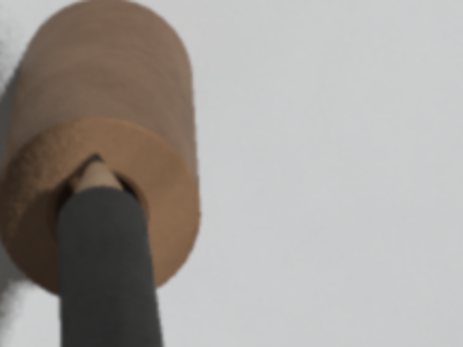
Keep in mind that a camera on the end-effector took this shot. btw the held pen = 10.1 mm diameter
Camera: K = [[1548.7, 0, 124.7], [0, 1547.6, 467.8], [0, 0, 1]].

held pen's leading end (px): (96, 157)
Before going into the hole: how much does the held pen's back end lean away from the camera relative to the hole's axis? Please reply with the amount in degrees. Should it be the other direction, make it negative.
-1.1
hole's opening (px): (97, 216)
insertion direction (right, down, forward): [0.01, -0.57, 0.82]
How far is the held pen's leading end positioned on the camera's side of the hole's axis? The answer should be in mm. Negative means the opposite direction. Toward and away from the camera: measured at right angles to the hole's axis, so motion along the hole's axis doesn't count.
9
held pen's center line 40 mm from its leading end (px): (108, 309)
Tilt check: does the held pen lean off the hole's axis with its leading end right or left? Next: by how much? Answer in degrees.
left, 3.4°
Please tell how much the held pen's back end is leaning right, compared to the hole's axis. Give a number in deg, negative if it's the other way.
3.4
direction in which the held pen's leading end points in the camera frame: [-0.05, -0.56, 0.83]
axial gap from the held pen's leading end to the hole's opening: 1 mm
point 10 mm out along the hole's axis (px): (95, 251)
